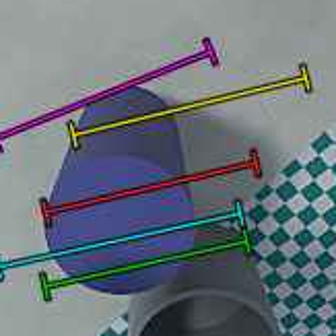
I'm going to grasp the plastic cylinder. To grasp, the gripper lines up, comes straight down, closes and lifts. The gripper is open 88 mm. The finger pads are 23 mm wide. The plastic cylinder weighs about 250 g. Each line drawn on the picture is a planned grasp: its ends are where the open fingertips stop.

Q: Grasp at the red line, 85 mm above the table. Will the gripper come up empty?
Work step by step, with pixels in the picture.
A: Open fingertips: (46, 212) and (255, 162)
Way in: clear.
The fingers overlap it by 35 mm from their tips.
Width at the pads: 56 mm
Once gripped, the pads press on it head-on.
Weight: about 250 g
Center of mass: (124, 174), 0 mm horizontally from the middle of where it's gripped
The pads can hold that.
Answer: No.
